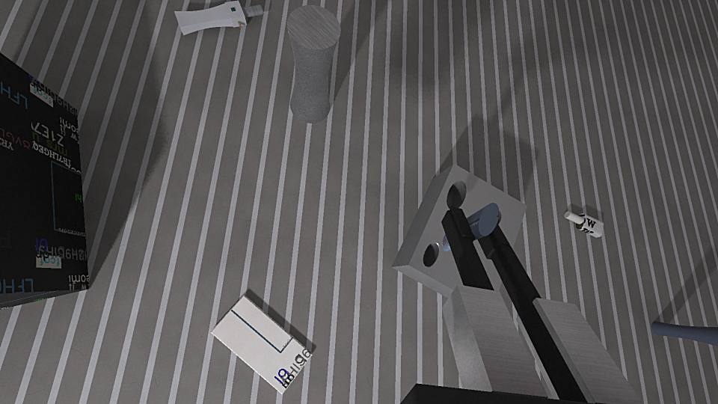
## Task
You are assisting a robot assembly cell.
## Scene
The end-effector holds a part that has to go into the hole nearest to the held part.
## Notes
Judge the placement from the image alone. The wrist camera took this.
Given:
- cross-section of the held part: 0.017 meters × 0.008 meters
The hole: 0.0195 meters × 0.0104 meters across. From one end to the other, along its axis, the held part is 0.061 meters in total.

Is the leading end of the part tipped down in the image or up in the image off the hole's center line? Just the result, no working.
Down
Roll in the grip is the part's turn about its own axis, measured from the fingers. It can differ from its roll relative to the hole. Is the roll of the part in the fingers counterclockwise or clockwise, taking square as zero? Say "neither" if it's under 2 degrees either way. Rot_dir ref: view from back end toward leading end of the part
Clockwise
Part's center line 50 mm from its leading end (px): [479, 223]
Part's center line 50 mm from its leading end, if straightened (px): [497, 226]
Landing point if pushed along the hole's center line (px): [430, 244]
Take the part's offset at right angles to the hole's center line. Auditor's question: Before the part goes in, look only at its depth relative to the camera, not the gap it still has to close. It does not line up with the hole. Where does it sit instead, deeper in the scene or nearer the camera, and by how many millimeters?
Deeper in the scene, 2 mm
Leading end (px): [449, 239]
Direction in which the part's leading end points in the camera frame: [0.00, 0.27, 0.96]
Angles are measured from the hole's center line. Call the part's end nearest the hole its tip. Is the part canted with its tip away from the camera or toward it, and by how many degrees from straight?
Tip away from the camera, 10°
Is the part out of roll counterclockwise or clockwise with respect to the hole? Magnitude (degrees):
Counterclockwise, 1 degree
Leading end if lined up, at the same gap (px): [450, 251]
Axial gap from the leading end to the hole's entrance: 29 mm
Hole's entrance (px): [431, 254]
